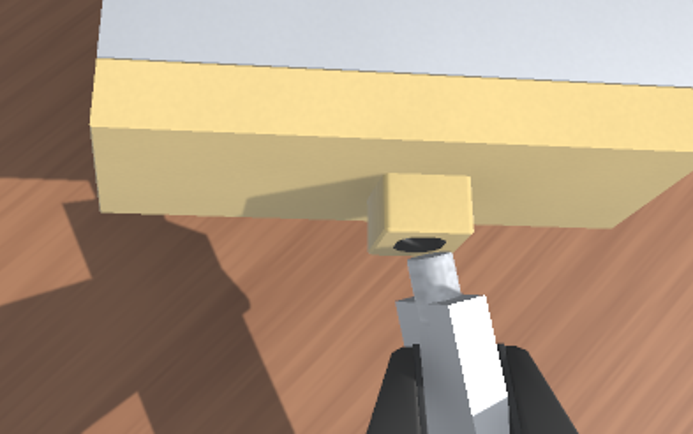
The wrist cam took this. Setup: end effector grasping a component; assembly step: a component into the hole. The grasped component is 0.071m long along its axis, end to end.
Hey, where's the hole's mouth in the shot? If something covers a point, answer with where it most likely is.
(419, 244)
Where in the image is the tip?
(429, 255)
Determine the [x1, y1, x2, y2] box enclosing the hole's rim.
[394, 237, 445, 252]
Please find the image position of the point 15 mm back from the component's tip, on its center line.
(452, 367)
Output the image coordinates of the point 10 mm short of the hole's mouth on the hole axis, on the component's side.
(422, 319)
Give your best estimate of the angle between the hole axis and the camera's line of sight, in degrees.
77 deg
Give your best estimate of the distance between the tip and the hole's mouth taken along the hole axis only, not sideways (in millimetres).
1.3 mm
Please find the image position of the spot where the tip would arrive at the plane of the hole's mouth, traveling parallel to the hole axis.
(428, 246)
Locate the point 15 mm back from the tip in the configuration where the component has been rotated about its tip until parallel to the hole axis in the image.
(433, 370)
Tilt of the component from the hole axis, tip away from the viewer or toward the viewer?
Toward
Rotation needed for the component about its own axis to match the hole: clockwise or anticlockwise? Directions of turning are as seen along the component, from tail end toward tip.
Anticlockwise
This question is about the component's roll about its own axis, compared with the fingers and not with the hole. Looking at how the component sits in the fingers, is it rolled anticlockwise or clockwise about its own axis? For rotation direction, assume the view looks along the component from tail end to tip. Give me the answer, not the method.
Clockwise
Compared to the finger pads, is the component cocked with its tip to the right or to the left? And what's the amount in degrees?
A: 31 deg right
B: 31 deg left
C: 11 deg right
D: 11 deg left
D
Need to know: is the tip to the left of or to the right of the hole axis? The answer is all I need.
Right
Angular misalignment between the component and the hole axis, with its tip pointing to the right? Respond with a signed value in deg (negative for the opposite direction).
-10
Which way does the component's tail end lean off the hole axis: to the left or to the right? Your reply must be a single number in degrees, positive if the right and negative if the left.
10
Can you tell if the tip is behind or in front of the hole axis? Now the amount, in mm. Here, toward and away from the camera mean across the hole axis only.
Behind, 1.0 mm
